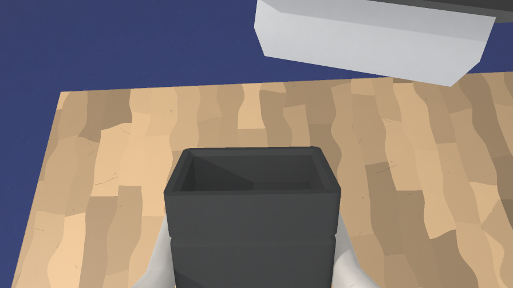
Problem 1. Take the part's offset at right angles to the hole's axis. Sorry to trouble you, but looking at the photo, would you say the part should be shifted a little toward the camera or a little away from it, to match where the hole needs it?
away

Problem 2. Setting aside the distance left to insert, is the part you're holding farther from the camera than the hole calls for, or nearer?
Nearer

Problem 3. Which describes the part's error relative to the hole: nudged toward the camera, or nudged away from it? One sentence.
It's nudged toward the camera.

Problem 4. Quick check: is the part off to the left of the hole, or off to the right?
It's off to the right.

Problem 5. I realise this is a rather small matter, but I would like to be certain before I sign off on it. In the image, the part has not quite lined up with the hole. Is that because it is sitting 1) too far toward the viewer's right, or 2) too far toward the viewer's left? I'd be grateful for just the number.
1

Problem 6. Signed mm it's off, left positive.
-15 mm

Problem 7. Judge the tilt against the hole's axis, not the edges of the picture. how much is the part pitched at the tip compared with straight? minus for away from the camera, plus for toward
+2°

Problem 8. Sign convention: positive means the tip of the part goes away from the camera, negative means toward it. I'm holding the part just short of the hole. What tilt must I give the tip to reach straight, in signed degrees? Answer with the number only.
2

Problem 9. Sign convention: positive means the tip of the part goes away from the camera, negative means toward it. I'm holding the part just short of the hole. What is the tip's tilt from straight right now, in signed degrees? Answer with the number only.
-2

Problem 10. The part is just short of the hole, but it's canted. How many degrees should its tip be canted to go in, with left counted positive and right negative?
-8°

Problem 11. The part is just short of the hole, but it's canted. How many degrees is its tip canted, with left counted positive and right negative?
+8°
